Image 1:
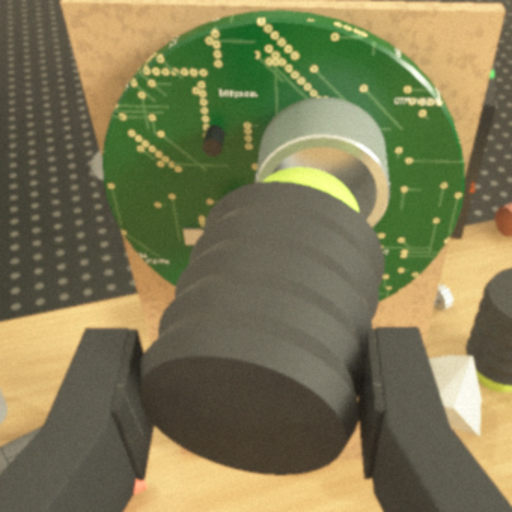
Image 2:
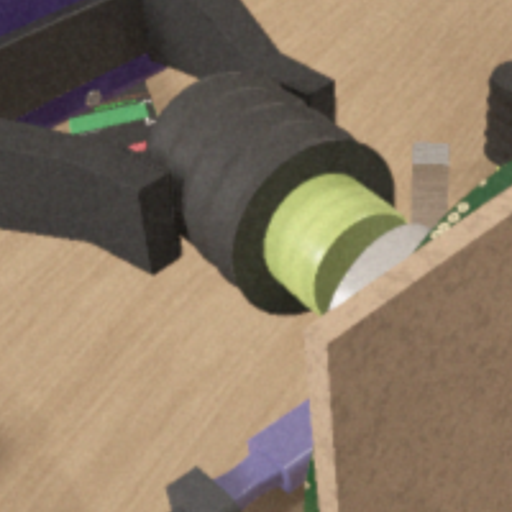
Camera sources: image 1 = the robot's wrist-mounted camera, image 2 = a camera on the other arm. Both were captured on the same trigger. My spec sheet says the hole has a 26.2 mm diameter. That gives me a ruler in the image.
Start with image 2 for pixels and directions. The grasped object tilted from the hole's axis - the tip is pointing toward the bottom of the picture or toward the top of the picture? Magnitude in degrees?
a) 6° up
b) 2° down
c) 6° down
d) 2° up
c
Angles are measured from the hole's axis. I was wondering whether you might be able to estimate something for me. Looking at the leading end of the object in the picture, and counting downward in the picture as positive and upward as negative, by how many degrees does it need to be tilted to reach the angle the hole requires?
-6°
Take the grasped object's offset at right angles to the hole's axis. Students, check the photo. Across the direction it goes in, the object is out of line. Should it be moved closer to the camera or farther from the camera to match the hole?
Closer
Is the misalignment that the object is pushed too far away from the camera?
Yes
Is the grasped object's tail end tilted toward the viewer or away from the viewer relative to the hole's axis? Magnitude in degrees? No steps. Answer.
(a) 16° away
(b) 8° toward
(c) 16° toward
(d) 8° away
d
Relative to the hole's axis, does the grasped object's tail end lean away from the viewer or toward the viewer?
Away
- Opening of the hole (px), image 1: (321, 196)
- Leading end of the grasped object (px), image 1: (306, 211)
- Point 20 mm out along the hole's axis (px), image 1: (320, 252)
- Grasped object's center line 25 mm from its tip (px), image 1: (282, 289)
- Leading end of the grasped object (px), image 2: (365, 269)
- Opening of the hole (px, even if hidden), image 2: (383, 303)
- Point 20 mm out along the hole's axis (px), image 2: (307, 256)
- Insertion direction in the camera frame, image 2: [0.78, 0.46, -0.43]
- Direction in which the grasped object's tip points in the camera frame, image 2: [0.66, 0.52, -0.54]
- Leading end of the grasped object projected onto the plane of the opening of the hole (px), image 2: (396, 287)
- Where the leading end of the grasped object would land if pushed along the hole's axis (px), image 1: (307, 190)
